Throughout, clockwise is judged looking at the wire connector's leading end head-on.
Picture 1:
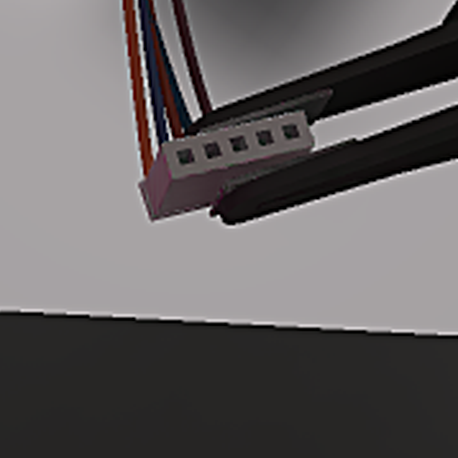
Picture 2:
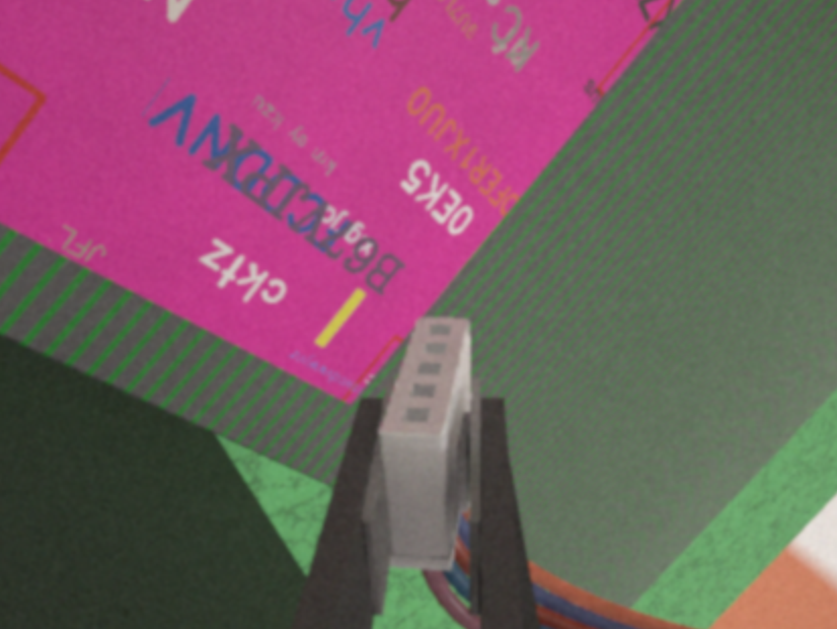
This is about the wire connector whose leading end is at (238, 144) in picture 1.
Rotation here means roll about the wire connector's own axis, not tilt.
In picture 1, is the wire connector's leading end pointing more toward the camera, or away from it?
toward
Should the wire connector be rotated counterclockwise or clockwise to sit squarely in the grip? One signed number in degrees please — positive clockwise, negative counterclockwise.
-5
